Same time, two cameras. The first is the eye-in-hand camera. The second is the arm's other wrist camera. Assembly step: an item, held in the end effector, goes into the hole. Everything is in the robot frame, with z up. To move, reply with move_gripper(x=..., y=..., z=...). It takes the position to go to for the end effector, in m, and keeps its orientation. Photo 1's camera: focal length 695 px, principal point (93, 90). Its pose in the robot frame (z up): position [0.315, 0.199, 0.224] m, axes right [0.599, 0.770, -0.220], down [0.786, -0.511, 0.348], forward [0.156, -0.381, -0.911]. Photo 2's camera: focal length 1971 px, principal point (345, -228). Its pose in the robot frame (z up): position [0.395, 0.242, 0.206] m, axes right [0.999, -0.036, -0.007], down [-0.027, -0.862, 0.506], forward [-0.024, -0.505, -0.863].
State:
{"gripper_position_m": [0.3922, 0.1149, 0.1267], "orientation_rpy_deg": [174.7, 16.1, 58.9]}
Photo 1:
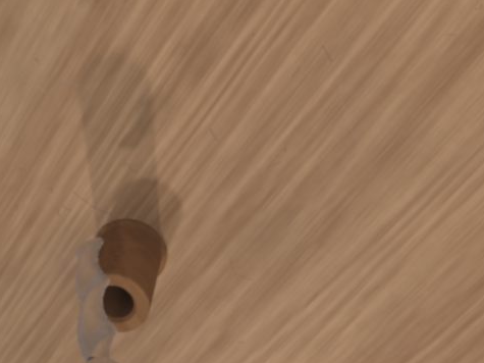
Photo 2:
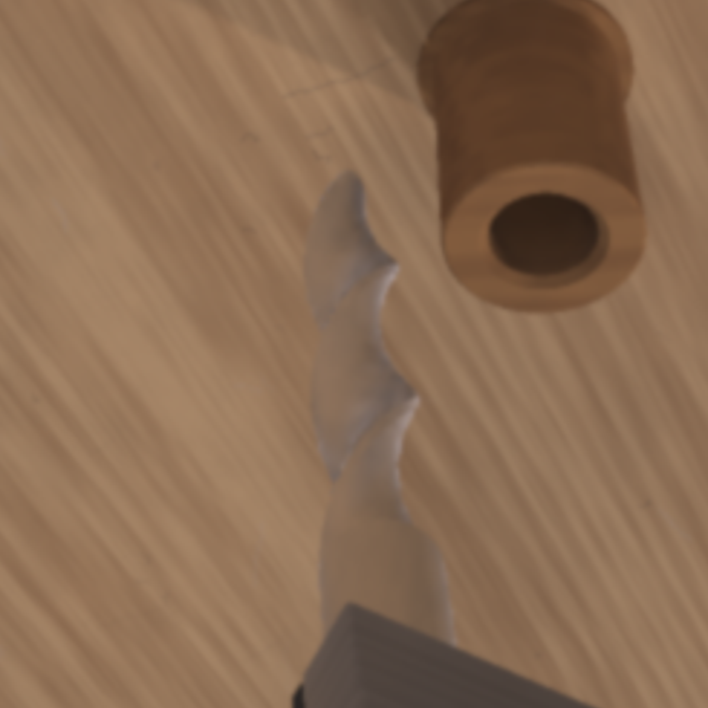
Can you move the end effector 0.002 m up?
move_gripper(x=0.3922, y=0.1149, z=0.1287)
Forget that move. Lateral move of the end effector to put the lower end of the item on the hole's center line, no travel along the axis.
move_gripper(x=0.4146, y=0.1071, z=0.1267)
